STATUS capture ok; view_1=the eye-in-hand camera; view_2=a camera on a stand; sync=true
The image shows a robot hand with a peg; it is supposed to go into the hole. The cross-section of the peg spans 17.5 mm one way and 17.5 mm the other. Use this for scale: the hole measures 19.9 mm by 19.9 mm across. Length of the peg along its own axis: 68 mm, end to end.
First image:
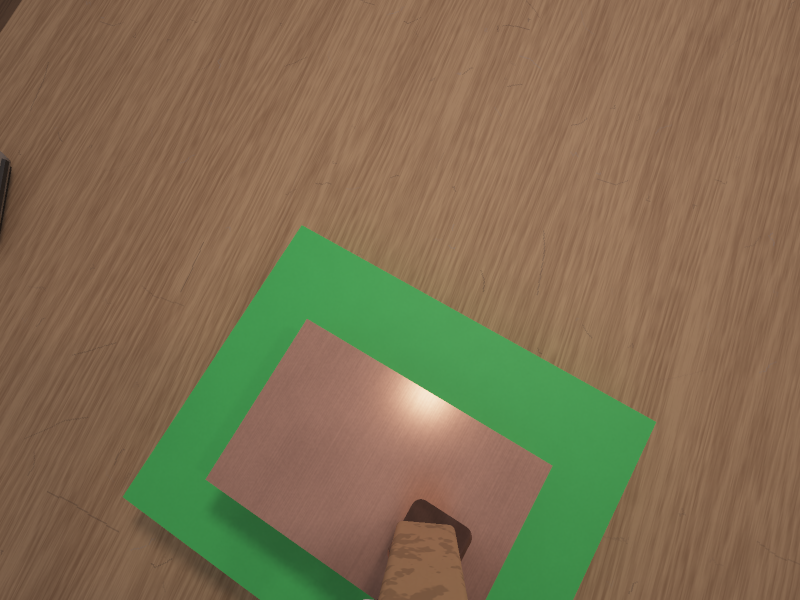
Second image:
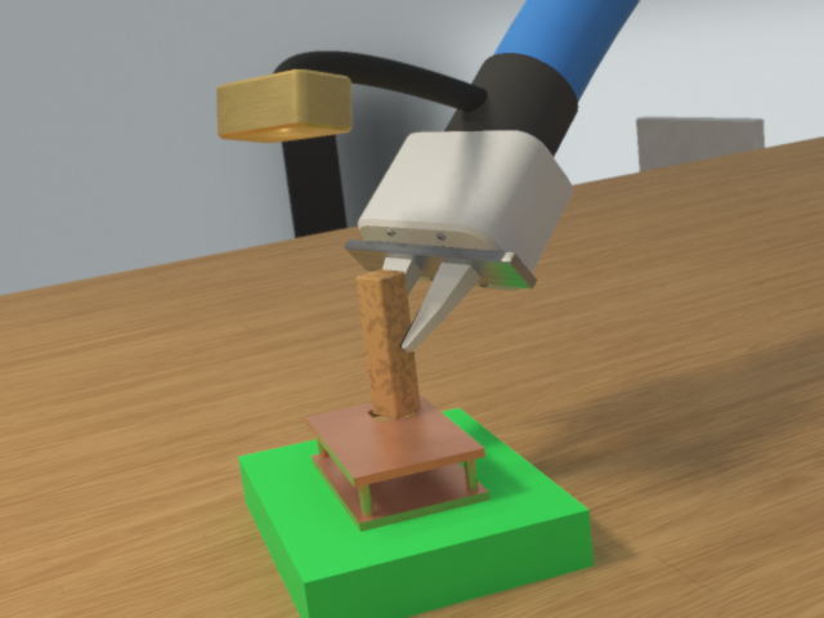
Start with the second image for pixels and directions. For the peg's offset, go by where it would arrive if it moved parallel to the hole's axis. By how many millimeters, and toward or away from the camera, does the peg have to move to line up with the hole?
1 mm toward the camera.
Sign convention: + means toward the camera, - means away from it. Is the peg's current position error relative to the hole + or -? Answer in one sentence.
The error is -.
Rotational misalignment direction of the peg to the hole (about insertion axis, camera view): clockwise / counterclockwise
counterclockwise
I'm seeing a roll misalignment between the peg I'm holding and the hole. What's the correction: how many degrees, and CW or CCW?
27° CW
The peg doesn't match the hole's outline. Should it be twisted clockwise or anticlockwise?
clockwise
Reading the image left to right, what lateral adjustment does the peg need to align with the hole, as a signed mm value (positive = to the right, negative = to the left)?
-3 mm
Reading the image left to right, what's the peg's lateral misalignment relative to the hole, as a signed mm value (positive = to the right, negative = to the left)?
+3 mm
